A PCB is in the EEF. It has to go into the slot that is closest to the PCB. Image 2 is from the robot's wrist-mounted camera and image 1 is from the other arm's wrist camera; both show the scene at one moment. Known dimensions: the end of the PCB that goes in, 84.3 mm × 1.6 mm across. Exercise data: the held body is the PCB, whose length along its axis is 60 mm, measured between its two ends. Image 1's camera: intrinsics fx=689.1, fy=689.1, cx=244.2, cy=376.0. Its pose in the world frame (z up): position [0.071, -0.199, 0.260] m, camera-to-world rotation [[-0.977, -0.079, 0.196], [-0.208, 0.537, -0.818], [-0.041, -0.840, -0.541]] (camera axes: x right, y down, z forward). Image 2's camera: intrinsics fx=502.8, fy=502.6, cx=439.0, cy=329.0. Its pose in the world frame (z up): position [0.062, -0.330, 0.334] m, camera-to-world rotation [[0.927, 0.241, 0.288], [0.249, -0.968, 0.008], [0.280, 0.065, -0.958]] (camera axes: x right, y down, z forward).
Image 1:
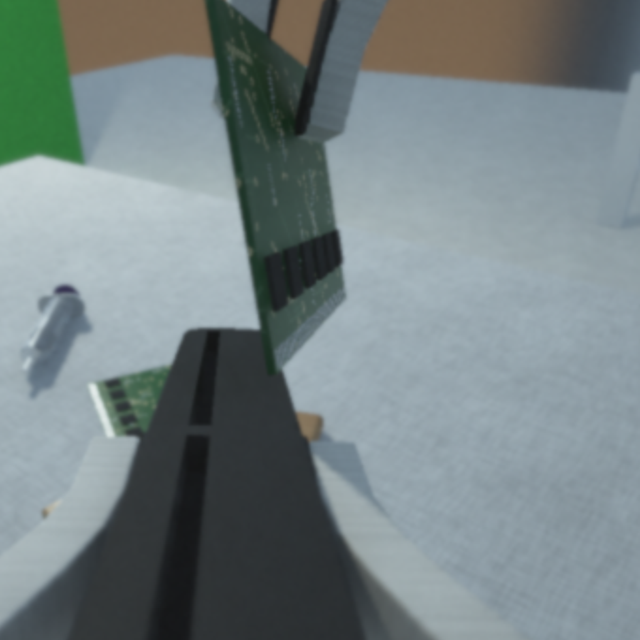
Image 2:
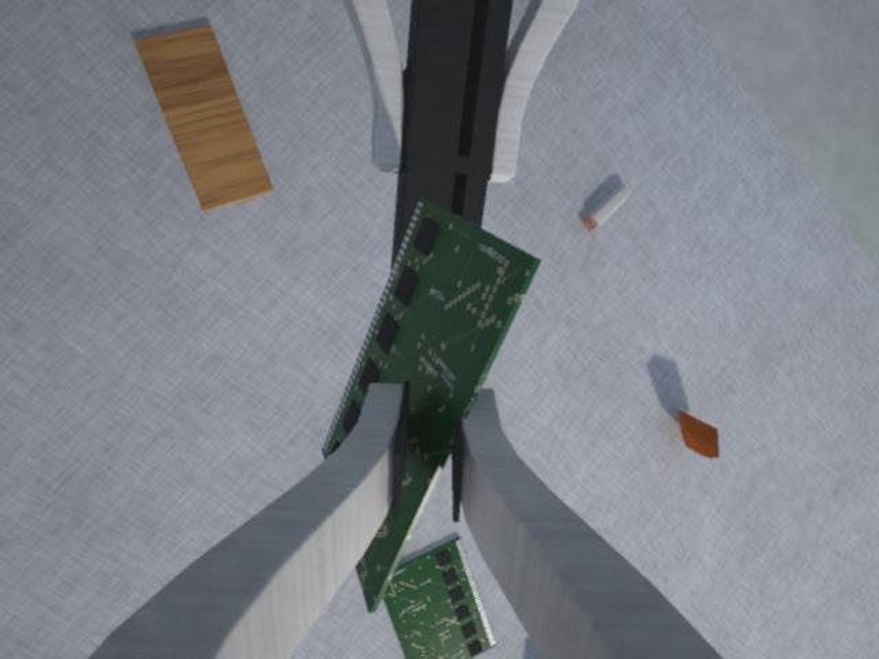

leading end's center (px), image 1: (317,327)
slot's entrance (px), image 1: (208,364)
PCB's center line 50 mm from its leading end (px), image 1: (281,93)
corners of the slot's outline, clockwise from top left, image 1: (207,330), (220,330), (211,425), (188,425)
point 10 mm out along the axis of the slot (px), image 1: (209,320)
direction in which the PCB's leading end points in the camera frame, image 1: [0.17, 0.96, 0.21]
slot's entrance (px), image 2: (444,314)
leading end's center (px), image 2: (369,332)
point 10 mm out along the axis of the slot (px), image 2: (450,325)
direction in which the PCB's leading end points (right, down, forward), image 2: [-0.37, -0.40, 0.84]
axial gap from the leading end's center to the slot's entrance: 8 mm
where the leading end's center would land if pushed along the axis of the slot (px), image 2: (368,322)
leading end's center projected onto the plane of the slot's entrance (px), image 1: (315,363)

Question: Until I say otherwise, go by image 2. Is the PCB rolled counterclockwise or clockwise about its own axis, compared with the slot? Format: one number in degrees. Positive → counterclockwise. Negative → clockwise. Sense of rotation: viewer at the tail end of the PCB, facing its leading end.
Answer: -17

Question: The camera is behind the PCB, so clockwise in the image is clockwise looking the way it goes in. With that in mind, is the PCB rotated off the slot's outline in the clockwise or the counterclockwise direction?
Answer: It's rotated off in the clockwise direction.

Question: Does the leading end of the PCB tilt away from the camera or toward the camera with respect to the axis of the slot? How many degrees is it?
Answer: toward, 6°

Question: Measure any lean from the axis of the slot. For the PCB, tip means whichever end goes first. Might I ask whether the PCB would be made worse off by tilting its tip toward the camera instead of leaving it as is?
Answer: Yes

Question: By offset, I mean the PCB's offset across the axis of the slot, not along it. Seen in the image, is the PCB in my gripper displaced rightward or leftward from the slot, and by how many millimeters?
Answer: Leftward, 24 mm

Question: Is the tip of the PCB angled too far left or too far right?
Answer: Too far left

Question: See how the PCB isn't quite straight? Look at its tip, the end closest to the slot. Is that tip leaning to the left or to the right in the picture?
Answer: Left

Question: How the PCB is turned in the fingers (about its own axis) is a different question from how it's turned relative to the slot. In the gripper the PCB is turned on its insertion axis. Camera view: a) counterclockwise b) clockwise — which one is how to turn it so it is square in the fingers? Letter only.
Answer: a

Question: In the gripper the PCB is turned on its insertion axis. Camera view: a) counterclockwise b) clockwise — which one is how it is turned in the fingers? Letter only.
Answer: b
